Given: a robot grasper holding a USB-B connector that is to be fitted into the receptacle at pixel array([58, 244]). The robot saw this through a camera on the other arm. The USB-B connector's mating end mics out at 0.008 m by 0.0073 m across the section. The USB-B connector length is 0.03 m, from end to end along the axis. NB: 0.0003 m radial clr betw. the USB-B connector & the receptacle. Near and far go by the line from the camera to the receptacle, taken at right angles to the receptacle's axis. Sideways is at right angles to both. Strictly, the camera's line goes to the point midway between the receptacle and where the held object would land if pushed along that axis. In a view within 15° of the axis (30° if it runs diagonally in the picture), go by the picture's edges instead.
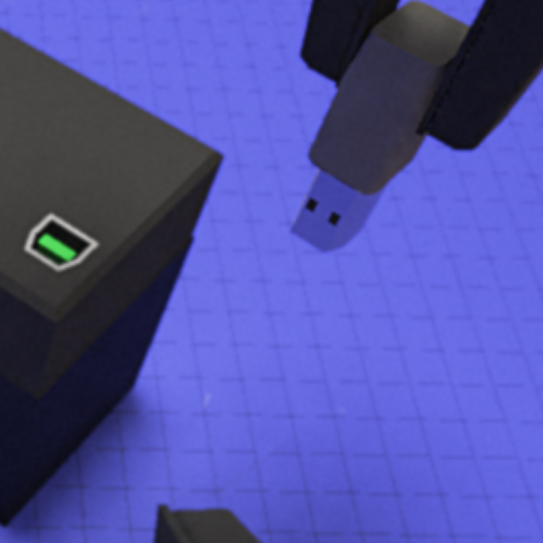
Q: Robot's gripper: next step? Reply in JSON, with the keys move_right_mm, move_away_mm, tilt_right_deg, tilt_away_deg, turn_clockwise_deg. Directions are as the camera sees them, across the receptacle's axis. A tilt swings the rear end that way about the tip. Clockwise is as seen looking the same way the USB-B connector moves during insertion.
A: {"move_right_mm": -36.4, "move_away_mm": 5.7, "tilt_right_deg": 1, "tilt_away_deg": -2, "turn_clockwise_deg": -5}
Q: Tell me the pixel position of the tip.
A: (321, 230)
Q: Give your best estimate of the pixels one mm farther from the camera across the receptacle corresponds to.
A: 4.5
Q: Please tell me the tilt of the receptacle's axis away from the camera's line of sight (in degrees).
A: 45°
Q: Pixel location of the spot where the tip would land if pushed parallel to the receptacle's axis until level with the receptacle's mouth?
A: (260, 338)
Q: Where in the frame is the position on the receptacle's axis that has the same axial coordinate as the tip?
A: (85, 128)
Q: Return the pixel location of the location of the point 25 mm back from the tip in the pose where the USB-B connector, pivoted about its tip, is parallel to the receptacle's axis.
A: (410, 73)
